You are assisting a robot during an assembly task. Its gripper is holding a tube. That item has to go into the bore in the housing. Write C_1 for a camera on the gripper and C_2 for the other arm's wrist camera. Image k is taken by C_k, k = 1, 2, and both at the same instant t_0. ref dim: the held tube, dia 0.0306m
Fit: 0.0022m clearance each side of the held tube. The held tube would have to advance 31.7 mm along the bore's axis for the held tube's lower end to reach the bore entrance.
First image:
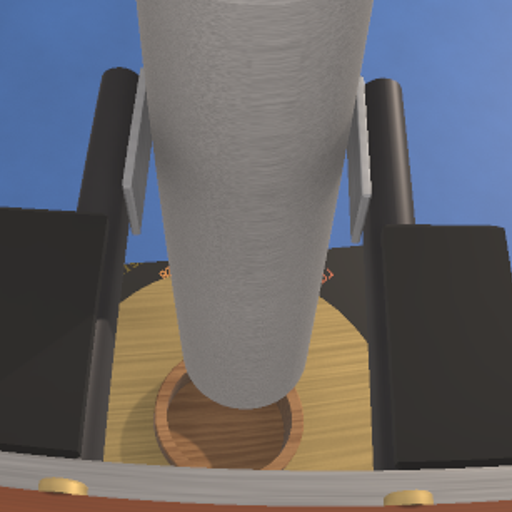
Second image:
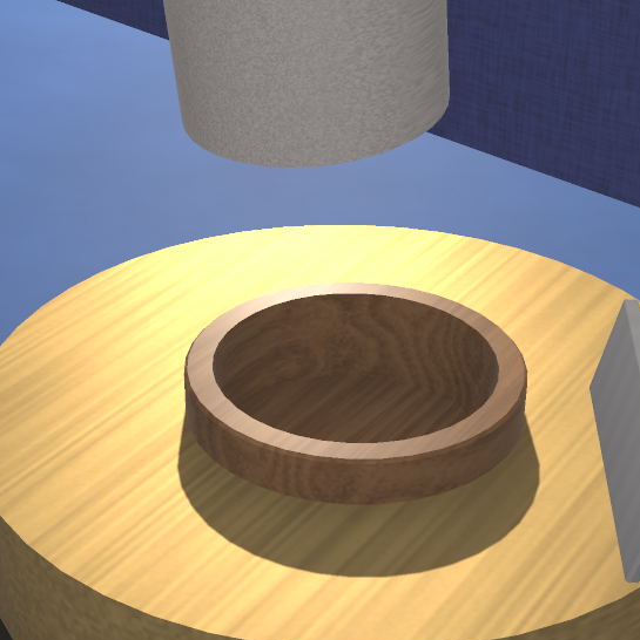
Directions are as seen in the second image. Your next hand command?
Swing the tube's rear end 5 degrees right and 5 degrees farther from the camera, pivoting on its tip. Shift the tube 5.3 mm right and 4.8 mm closer to the camera. Then push it straight in.
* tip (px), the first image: [244, 350]
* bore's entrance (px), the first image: [229, 415]
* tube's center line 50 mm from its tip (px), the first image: [246, 252]
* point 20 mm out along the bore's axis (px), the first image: [238, 393]
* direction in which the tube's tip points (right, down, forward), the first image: [-0.07, 0.64, 0.77]
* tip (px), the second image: [314, 102]
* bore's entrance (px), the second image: [355, 361]
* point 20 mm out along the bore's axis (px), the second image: [359, 213]
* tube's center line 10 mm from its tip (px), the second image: [306, 20]
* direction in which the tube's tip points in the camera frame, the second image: [0.10, 0.81, 0.57]
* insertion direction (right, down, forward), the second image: [0.00, 0.86, 0.51]
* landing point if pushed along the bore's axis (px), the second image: [312, 341]
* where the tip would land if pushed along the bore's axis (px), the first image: [230, 391]
